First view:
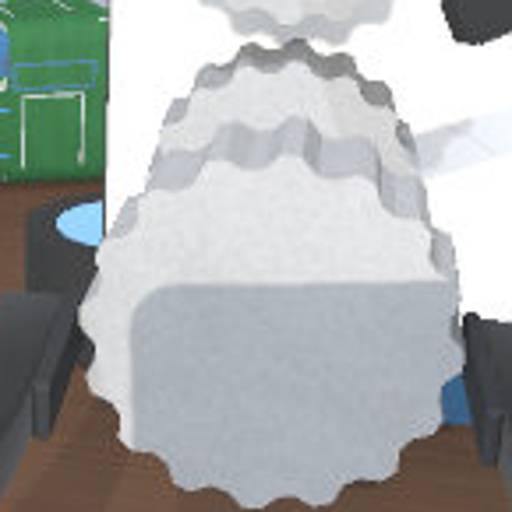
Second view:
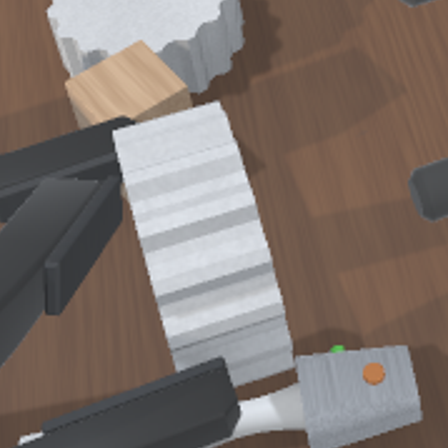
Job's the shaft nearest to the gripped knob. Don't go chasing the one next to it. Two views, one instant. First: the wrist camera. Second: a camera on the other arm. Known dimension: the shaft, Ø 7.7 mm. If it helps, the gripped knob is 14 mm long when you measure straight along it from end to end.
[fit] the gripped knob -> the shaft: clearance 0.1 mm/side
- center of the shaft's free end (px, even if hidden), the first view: [280, 254]
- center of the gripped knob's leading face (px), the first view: [280, 287]
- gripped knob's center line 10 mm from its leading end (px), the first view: [273, 324]
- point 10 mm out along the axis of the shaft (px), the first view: [278, 285]
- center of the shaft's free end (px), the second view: [415, 198]
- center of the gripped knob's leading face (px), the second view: [254, 233]
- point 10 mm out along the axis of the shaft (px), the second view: [347, 222]
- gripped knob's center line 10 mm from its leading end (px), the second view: [180, 256]
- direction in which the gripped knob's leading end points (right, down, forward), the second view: [0.94, -0.26, 0.21]
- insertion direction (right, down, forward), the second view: [0.93, -0.30, 0.23]
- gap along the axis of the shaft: 22.5 mm
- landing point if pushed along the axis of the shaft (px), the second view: [413, 176]
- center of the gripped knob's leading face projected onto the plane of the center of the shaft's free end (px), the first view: [284, 216]
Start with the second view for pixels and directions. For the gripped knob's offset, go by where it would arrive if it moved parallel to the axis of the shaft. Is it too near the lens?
Yes
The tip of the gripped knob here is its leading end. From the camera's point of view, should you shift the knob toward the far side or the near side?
The far side
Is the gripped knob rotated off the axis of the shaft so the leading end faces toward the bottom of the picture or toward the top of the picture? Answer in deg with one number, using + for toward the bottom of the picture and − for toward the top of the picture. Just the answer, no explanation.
2
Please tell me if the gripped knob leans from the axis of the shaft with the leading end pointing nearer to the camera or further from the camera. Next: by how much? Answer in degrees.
1° nearer
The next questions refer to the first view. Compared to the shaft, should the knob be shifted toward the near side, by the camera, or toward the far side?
Toward the far side, 4.7 mm.
